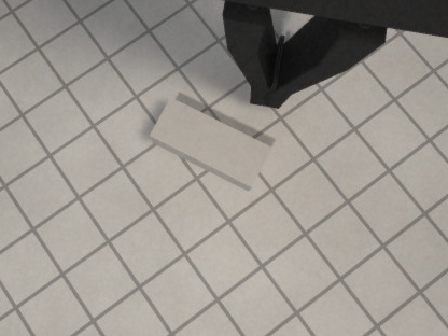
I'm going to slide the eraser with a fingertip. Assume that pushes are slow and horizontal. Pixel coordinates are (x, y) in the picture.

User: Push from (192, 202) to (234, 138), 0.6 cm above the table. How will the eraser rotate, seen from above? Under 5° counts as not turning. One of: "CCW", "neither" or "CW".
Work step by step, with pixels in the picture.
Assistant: In the picture, it goes mostly up.
The center of mass is at (209, 144).
The push's line passes right of the center of mass.
Pushing up, right of the center of mass, turns it counterclockwise.
Answer: CCW
